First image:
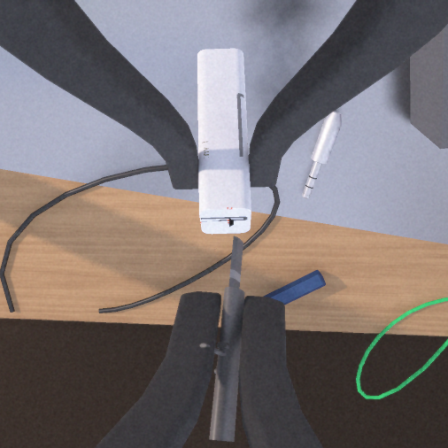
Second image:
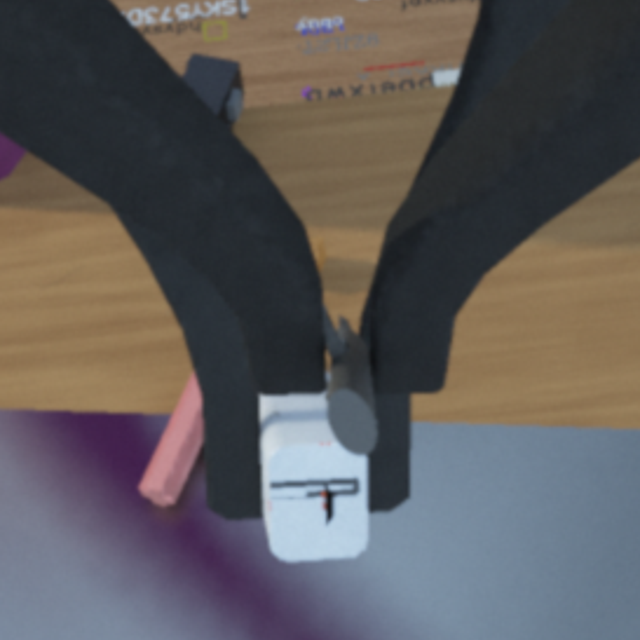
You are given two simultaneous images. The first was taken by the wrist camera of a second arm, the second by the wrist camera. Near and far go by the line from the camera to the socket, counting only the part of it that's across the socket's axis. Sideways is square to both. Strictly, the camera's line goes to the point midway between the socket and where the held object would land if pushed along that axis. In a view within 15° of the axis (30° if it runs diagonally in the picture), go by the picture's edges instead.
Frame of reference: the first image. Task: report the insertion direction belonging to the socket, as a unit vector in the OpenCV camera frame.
[-0.03, -0.94, 0.34]
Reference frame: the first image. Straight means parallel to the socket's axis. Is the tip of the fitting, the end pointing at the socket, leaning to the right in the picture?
Yes
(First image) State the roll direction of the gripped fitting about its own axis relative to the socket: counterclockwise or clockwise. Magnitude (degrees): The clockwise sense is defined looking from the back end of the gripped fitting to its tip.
23° counterclockwise
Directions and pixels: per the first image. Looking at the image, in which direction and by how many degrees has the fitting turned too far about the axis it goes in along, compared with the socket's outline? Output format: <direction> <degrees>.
counterclockwise 23
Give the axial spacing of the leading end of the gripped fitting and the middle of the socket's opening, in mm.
15
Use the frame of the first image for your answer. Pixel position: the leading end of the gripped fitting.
[239, 239]
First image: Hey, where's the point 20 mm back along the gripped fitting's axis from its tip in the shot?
[230, 339]
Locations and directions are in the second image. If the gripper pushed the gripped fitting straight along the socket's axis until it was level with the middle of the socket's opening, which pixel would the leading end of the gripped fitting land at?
[335, 306]
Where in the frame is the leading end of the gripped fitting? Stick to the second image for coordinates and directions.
[350, 331]
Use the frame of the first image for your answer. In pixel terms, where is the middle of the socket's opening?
[231, 222]
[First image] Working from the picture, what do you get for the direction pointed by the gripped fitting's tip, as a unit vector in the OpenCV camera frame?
[0.09, -0.94, 0.34]
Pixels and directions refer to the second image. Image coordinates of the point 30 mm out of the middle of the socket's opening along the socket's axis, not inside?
[359, 595]
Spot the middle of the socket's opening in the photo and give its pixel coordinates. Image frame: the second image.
[329, 505]
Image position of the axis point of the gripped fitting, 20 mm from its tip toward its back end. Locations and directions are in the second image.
[350, 374]
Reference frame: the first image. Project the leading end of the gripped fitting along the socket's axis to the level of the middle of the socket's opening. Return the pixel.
[236, 173]
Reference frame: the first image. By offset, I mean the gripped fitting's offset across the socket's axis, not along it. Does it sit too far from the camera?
No.
